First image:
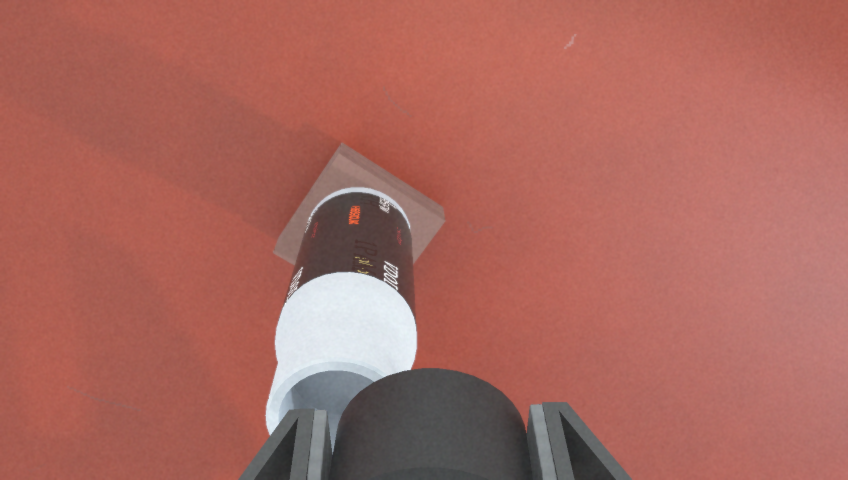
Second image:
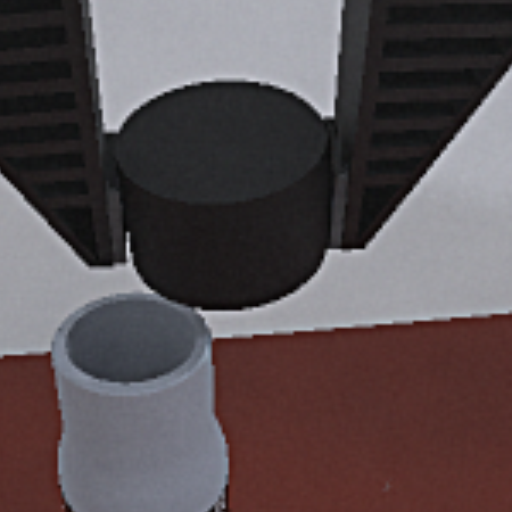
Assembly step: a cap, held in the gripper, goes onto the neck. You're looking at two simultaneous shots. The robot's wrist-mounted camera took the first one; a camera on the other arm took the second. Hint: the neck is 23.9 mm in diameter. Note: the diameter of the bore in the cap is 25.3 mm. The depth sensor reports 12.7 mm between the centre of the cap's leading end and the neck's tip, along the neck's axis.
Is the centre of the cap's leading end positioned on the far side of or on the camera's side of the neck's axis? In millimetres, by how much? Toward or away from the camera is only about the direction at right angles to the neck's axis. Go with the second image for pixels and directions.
Far side, 5 mm

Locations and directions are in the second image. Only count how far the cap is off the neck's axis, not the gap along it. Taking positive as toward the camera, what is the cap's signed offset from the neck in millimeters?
-5 mm

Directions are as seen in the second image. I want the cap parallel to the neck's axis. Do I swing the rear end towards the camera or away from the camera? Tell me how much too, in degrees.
Away, 6°

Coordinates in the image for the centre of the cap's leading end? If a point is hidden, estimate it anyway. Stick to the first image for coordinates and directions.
(431, 442)

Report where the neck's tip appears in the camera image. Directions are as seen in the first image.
(337, 420)

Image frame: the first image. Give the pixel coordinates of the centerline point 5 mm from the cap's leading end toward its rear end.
(431, 467)

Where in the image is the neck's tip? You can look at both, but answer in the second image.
(130, 339)

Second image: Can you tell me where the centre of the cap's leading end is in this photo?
(229, 243)

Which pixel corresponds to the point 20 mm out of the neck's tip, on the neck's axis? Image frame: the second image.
(120, 226)

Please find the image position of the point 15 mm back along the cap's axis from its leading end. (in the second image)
(222, 160)

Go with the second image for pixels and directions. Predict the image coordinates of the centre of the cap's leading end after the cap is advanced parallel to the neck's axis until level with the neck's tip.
(230, 312)

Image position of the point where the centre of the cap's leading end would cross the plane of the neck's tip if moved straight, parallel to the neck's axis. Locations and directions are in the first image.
(428, 393)

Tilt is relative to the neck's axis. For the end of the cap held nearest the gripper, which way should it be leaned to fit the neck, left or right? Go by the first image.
right

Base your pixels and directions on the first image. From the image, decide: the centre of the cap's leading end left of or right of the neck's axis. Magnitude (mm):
Right, 15 mm

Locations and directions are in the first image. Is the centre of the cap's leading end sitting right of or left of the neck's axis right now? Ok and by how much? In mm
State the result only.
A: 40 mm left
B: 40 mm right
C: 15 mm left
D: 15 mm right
D
